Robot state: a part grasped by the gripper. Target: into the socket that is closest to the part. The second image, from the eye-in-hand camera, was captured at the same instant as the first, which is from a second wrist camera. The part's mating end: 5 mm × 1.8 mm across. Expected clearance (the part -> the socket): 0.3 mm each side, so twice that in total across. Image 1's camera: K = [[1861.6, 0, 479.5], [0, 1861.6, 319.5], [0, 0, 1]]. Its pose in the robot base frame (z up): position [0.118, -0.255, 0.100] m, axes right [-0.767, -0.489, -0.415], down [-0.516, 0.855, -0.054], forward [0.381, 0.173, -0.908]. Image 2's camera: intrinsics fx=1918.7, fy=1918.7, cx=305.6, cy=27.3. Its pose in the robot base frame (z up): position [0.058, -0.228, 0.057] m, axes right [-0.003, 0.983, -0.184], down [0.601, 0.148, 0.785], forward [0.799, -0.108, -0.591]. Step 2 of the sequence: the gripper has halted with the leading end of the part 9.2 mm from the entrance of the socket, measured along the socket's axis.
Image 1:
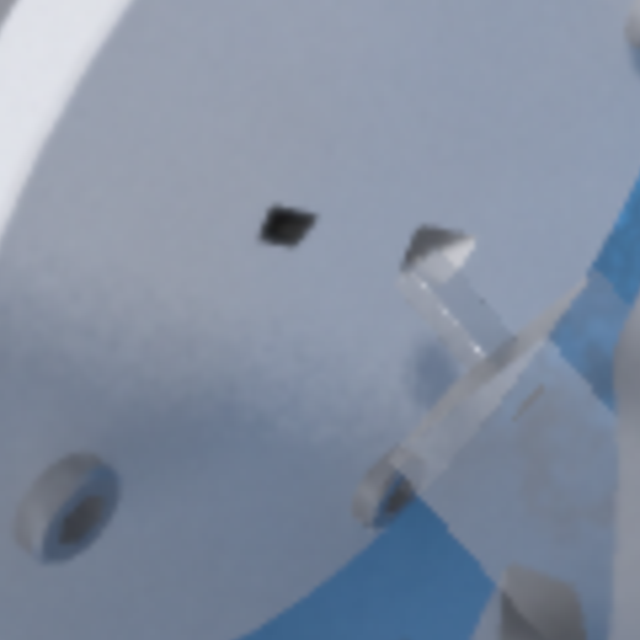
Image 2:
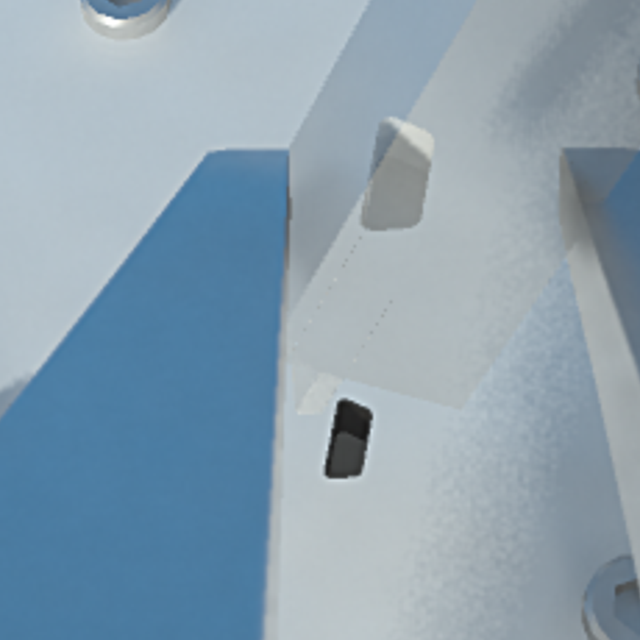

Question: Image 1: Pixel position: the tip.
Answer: [414, 266]

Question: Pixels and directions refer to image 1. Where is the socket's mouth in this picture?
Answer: [286, 227]

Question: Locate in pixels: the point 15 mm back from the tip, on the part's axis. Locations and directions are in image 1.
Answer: [584, 464]

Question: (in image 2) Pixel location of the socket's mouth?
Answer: [349, 440]

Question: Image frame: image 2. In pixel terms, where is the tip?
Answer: [305, 386]

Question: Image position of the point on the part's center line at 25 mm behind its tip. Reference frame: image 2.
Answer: [495, 76]

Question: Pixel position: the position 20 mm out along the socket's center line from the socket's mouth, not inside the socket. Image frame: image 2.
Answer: [356, 286]

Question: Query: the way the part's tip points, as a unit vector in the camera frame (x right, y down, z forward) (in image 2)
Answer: [-0.41, 0.76, 0.51]

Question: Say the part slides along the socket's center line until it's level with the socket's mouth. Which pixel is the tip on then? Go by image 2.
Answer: [305, 451]

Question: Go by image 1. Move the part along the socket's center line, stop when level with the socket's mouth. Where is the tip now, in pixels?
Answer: [296, 187]

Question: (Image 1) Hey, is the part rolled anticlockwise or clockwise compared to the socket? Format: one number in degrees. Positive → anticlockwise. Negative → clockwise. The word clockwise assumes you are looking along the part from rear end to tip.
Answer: 10

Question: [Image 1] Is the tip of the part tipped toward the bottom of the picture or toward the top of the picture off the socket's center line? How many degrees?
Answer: Up, 15 degrees

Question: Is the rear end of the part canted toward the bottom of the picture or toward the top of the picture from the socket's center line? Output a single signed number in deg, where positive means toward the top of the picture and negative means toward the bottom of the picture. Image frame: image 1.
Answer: -15

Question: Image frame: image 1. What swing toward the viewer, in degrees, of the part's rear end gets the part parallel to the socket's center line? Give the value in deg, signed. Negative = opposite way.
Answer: 26

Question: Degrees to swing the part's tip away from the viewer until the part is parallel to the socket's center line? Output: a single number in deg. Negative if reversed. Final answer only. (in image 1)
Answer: 26

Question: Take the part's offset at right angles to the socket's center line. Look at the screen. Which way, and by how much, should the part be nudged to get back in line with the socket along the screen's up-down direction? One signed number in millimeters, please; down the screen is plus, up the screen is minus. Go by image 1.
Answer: +2.3 mm

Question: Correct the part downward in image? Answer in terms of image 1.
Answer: Yes

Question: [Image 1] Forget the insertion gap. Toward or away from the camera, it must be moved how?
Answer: Away from the camera

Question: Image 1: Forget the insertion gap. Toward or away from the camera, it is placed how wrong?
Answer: Too much toward the camera
